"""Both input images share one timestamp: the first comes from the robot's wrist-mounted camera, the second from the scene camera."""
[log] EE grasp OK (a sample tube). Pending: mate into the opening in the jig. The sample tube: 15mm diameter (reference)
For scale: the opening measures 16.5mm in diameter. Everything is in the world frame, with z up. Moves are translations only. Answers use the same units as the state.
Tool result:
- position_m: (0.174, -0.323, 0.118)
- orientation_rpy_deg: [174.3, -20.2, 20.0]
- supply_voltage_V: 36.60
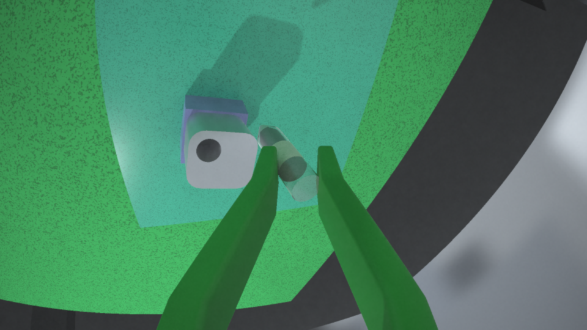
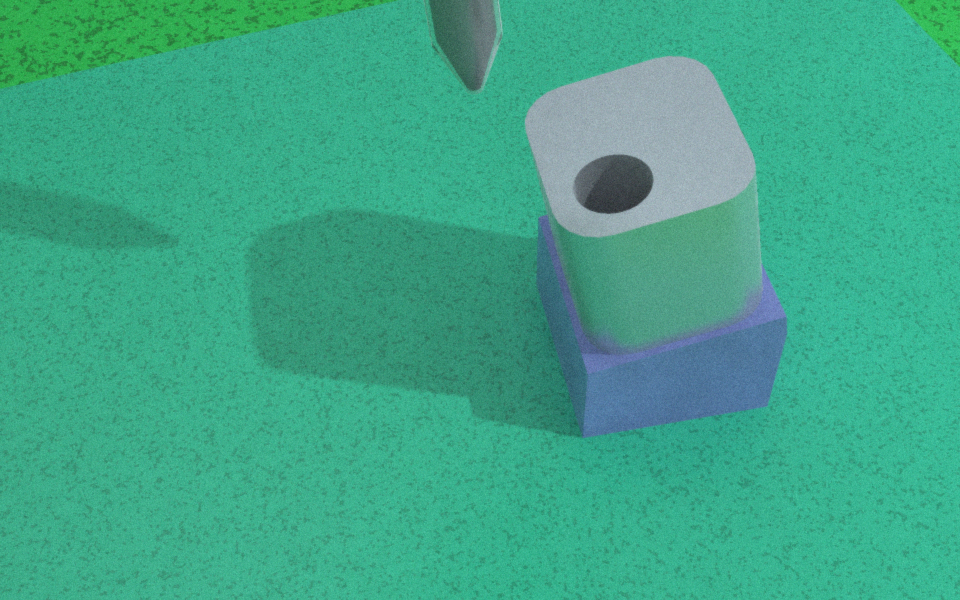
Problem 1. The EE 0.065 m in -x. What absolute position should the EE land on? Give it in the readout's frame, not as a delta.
(0.109, -0.323, 0.118)
